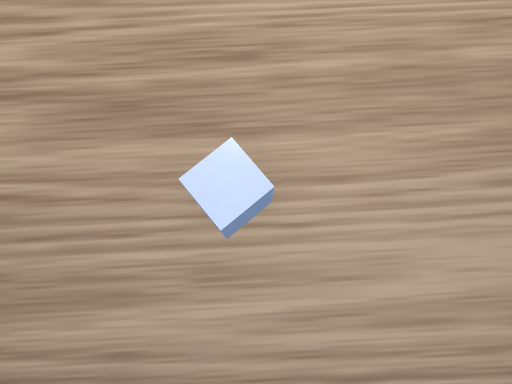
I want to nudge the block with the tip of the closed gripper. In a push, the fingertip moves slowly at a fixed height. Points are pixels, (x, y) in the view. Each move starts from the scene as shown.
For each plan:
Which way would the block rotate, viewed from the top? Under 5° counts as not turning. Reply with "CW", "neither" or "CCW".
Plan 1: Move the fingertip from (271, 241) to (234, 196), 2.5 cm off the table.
neither
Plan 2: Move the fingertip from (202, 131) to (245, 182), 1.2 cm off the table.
CW
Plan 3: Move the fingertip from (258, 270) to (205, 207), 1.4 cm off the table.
CW
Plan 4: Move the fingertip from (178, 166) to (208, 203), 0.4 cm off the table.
CCW
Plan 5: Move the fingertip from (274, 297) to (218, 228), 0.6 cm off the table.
CW
